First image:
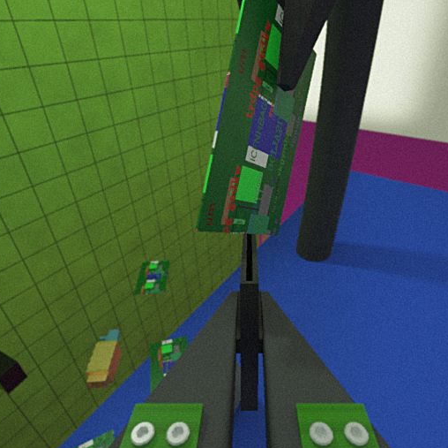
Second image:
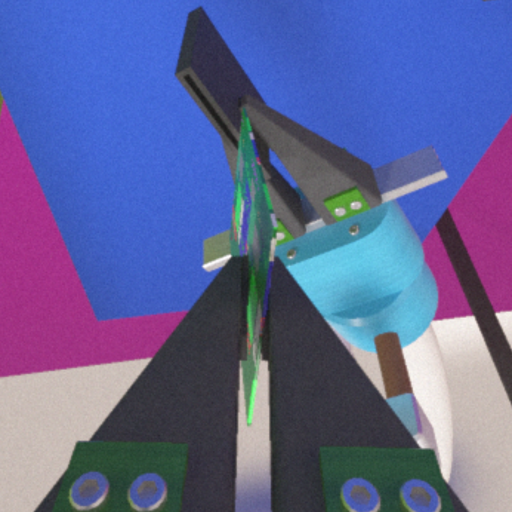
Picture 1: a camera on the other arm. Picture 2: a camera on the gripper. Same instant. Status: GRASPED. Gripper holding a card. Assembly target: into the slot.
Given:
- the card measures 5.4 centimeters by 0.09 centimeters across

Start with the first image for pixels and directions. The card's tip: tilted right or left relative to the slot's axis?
left

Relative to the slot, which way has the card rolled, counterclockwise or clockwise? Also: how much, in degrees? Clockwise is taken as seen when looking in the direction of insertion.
clockwise, 36.7°

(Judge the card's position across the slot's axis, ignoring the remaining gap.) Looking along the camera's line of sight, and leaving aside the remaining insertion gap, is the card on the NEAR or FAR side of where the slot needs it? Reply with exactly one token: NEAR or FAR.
NEAR

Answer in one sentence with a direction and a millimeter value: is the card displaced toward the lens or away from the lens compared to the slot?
It is displaced 12.3 mm toward the lens.

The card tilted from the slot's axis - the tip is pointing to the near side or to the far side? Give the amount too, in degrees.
near side, 11.7°

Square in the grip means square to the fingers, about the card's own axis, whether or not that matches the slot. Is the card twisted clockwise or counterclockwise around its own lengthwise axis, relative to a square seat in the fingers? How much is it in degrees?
clockwise, 5.8°

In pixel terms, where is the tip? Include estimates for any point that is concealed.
(243, 233)

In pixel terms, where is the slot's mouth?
(249, 252)

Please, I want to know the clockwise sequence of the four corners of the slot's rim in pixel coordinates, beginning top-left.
(247, 233), (251, 233), (252, 280), (245, 280)

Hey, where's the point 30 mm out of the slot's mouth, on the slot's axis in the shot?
(249, 186)

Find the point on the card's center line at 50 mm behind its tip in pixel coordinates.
(269, 110)

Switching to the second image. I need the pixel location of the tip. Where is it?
(236, 175)

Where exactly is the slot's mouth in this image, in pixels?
(226, 130)

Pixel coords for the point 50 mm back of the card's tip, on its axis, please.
(247, 247)

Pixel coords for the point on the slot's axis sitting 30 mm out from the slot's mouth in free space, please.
(223, 181)

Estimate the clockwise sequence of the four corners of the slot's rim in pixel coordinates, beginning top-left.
(182, 77), (188, 73), (264, 176), (258, 178)

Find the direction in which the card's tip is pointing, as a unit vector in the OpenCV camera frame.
[-0.07, -0.32, 0.94]

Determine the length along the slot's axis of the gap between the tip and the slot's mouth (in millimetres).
13.0 mm

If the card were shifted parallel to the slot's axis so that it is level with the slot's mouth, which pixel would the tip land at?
(237, 154)

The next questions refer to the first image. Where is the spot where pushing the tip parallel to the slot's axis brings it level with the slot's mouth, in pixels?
(243, 263)
